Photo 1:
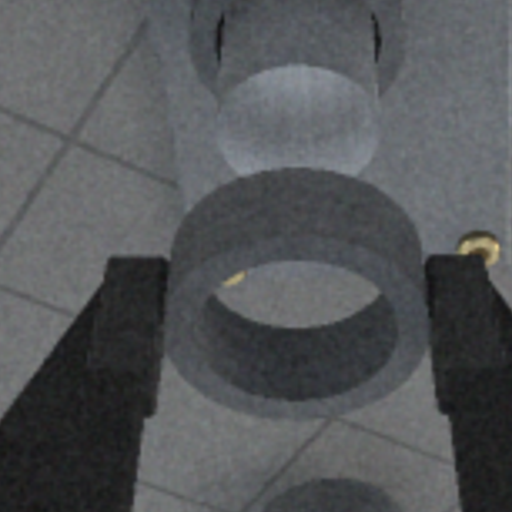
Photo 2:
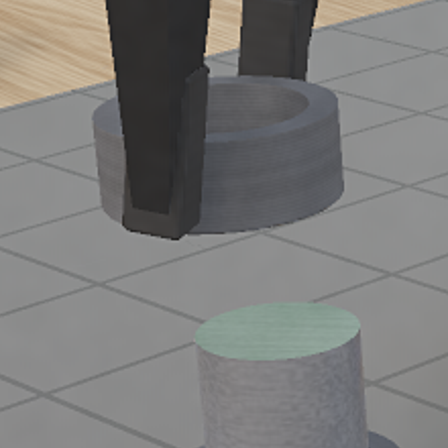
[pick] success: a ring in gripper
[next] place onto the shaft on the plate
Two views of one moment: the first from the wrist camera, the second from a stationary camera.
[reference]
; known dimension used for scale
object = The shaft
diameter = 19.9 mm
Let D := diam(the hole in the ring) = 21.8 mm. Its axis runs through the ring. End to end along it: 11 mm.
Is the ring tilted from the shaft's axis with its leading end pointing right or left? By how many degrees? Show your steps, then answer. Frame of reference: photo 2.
Leading end at (223, 197)
10 mm back along its center line: (216, 116)
If it were straight, that would be at (216, 116)
The difference has a component of 0.0 px right
At about 8.61 px/mm, that's 0.0 / 8.61 = 0.0 mm
Its back end leans asin(0.0 / 10) = 0° that way
Final answer: 0°
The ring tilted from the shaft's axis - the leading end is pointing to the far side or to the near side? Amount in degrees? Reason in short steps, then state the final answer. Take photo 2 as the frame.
Leading end at (223, 197)
10 mm back along its center line: (216, 116)
If it were straight, that would be at (216, 116)
The difference has a component of 0.0 px to the near side
At about 2.3 px/mm, that's 0.0 / 2.3 = 0.0 mm
Its back end leans asin(0.0 / 10) = 0° that way
Final answer: 0°
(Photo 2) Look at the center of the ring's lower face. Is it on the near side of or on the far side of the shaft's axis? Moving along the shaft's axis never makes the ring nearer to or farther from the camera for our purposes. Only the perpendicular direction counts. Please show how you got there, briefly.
Photo 2: leading end at (223, 197), shaft at (277, 330)
Photo 1: leading end at (297, 261), shaft at (298, 131)
Let g be the gap along the axis, d the offset away from photo 2's camera, and s the offset to the right in photo 2
s ≈ -5.0 mm
In photo 2 it looks 16.3 mm out along the axis: 0.94 g + 0.35 d = 16.3
In photo 1 it looks -0.2 mm across the axis (right is positive): -0.93 d - 0.37 s = -0.2
Solving: g = 16.5 mm, d = 2.2 mm
Final answer: Far side
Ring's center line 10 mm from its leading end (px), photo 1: (297, 327)
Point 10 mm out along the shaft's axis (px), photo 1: (298, 186)
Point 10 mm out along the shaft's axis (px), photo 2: (271, 252)
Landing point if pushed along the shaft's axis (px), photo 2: (235, 327)
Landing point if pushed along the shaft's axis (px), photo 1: (297, 166)
